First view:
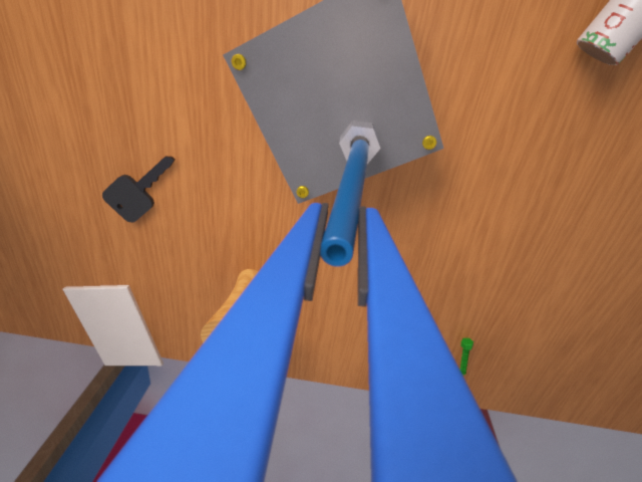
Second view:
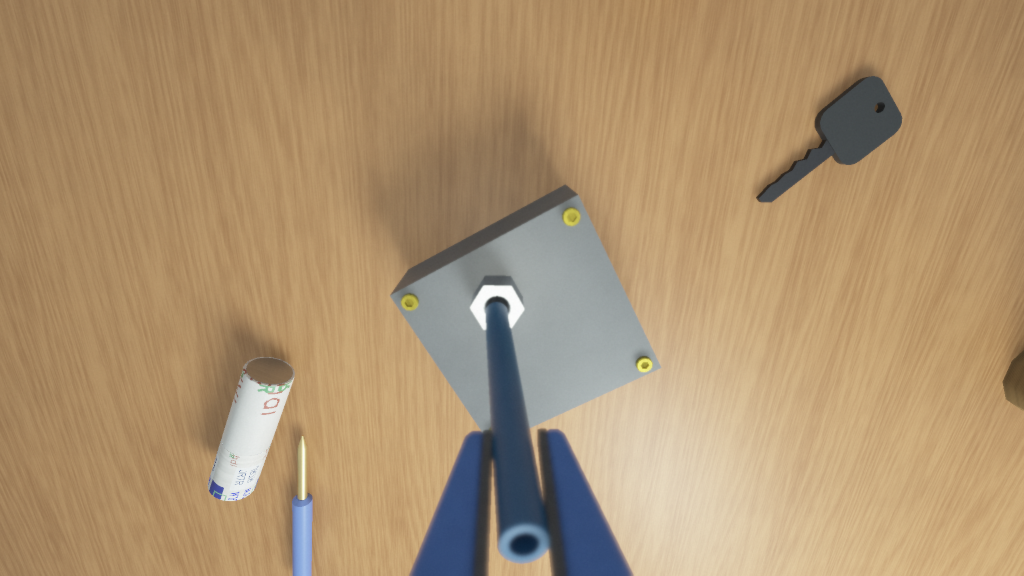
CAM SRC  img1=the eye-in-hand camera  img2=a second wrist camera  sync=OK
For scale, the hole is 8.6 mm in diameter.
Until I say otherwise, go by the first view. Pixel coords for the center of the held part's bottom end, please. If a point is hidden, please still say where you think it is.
(360, 148)
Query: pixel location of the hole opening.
(359, 145)
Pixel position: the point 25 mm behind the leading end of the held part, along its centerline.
(356, 166)
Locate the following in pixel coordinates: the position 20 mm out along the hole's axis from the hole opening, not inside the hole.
(359, 159)
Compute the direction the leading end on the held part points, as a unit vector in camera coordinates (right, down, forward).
[0.16, -0.49, 0.86]
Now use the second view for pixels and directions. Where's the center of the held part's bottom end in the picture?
(496, 312)
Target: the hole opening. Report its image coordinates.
(497, 308)
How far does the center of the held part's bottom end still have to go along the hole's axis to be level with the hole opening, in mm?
4.4 mm
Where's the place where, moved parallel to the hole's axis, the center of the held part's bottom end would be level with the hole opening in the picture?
(496, 308)
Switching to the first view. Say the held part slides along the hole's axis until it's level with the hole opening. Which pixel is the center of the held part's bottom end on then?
(360, 146)
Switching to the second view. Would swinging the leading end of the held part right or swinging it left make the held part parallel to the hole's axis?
Right
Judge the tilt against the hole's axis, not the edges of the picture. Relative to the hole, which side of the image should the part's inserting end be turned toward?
Right
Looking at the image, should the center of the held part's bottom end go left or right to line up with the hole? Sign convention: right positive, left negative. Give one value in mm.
0.2
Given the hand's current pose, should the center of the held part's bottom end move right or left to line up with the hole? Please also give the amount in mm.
0.2 mm right
